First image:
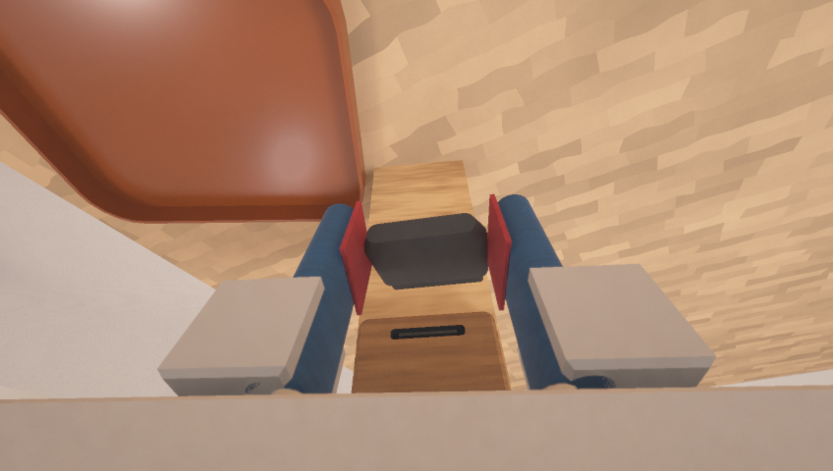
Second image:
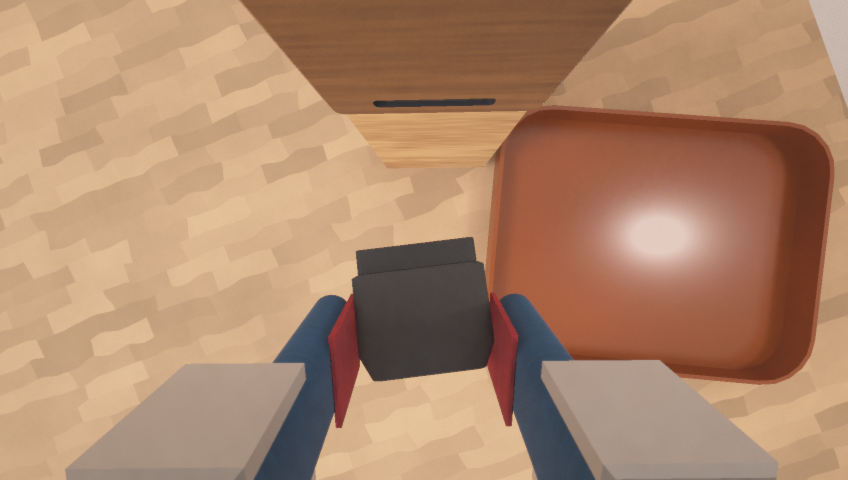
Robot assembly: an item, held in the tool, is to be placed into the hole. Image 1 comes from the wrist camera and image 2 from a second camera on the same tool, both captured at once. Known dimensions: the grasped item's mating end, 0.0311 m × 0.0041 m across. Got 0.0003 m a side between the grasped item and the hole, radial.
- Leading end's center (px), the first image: [437, 280]
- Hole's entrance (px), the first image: [427, 332]
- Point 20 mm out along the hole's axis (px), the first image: [424, 307]
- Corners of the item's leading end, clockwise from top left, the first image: [393, 279], [482, 270], [483, 281], [392, 290]
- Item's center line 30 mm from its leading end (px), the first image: [421, 233]
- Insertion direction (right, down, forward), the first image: [0.08, 0.68, 0.73]
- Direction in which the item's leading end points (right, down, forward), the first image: [0.19, 0.54, 0.82]
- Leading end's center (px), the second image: [414, 244]
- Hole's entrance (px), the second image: [434, 103]
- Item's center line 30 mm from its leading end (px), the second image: [428, 361]
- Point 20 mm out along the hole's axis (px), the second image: [434, 180]
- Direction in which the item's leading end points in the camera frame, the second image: [-0.12, -0.98, 0.14]
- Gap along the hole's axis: 36.9 mm
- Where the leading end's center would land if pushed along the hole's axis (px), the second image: [413, 103]
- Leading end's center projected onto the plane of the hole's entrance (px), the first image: [440, 330]

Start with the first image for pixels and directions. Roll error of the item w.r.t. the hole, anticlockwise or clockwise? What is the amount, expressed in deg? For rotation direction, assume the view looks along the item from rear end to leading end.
Clockwise, 2°

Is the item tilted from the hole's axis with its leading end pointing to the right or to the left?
Right

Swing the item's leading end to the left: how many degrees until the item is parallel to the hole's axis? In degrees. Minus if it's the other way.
7

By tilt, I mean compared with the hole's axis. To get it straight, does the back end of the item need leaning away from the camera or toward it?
Away from the camera

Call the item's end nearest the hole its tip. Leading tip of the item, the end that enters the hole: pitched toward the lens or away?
Away

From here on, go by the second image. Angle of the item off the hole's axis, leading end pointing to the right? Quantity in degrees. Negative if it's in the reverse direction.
-6

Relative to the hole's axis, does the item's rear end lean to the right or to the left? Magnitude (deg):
Right, 6°
